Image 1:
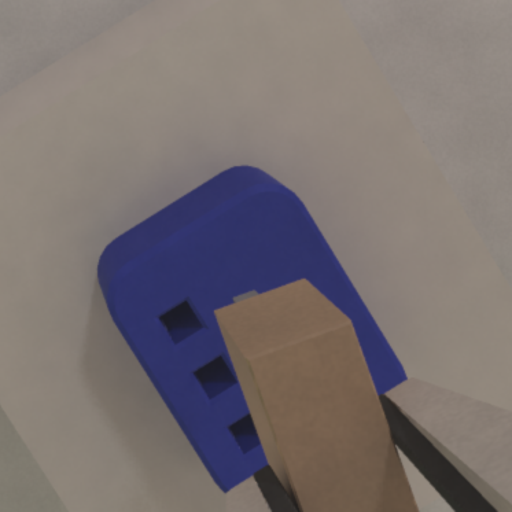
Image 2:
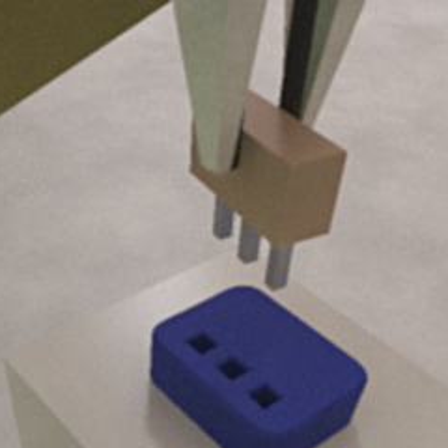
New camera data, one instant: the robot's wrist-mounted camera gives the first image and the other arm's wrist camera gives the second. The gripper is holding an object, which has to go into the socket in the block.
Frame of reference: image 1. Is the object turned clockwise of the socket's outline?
Yes.

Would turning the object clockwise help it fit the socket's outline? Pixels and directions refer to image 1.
No.

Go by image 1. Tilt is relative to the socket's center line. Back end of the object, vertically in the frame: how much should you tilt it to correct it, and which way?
2.8°, down

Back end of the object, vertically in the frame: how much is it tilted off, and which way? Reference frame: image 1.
2.8°, up

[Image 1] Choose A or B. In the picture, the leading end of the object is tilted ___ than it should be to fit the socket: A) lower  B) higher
A

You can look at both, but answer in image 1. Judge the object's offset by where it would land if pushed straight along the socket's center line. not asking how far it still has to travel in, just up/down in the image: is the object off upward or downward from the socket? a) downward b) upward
b

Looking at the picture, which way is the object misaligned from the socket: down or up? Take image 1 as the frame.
Up

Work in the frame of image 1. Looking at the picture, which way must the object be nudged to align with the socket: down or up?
Down

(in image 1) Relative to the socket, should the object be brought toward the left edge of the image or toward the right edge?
It should be brought toward the left edge.

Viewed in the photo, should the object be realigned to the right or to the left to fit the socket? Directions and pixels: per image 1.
Left

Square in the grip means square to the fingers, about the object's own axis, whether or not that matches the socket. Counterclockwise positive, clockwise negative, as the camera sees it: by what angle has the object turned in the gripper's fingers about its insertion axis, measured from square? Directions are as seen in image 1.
-12.2°

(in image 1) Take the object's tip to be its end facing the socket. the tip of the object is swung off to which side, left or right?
right
